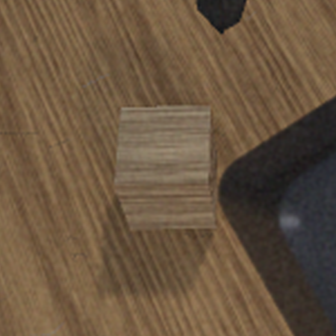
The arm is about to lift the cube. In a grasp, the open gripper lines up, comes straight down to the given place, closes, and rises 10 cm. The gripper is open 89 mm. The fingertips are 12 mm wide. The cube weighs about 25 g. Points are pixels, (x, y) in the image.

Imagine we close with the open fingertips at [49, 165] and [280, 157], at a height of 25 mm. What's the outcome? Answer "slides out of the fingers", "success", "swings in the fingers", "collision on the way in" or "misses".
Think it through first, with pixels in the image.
Way in: clear.
The fingers overlap it by 9 mm from their tips.
Width at the pads: 34 mm
Once gripped, the pads press on it head-on.
Weight: about 25 g
Center of mass: [169, 169], 2 mm horizontally from the middle of where it's gripped
The pads can hold that.
Answer: success
